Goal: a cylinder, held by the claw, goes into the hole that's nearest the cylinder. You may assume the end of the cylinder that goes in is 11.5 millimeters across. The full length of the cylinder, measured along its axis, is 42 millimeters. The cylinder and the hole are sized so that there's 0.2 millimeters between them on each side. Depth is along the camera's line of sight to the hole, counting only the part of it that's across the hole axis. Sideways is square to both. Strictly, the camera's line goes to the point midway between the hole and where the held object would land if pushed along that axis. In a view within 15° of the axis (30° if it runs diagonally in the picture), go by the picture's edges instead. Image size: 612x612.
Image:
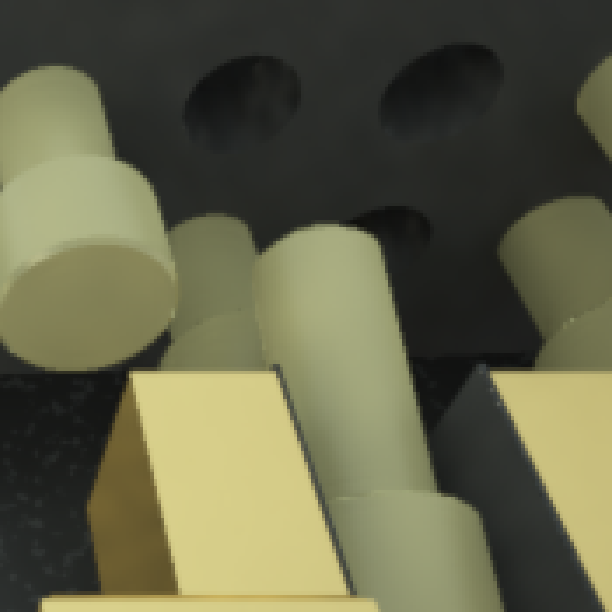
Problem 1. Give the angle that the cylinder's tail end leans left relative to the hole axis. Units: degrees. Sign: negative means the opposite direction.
8
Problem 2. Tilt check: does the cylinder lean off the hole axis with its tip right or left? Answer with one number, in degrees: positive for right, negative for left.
8
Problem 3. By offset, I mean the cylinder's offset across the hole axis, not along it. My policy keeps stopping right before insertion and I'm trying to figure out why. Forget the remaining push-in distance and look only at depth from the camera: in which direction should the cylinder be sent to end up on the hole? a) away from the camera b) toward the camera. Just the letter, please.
b
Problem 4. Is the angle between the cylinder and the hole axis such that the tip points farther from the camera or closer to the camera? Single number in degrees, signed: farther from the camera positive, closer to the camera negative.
-8
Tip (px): (311,252)
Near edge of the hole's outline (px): (224,63)
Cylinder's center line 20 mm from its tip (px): (348,433)
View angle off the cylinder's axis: 54°
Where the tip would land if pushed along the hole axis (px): (262,128)
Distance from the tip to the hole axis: 4 mm
